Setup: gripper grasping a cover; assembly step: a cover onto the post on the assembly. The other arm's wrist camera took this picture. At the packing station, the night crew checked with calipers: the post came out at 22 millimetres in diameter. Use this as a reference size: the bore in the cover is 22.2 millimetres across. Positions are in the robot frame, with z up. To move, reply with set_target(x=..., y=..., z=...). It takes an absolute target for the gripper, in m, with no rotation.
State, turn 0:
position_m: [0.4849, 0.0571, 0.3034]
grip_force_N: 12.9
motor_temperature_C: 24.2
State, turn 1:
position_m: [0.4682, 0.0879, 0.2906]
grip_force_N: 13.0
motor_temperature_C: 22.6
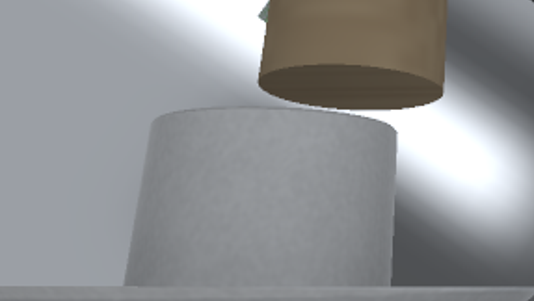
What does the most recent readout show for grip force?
13.0 N

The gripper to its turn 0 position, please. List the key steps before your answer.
Now at [0.4682, 0.0879, 0.2906]
Move by [0.0167, -0.0308, 0.0128]
x: 0.4682 + 0.0167 = 0.4849
y: 0.0879 - 0.0308 = 0.0571
z: 0.2906 + 0.0128 = 0.3034
Final answer: set_target(x=0.4849, y=0.0571, z=0.3034)

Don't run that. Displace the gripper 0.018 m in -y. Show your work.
Now at [0.4682, 0.0879, 0.2906]
Move by [0.0000, -0.0180, 0.0000]
x: 0.4682 + 0.0000 = 0.4682
y: 0.0879 - 0.0180 = 0.0699
z: 0.2906 + 0.0000 = 0.2906
Final answer: set_target(x=0.4682, y=0.0699, z=0.2906)
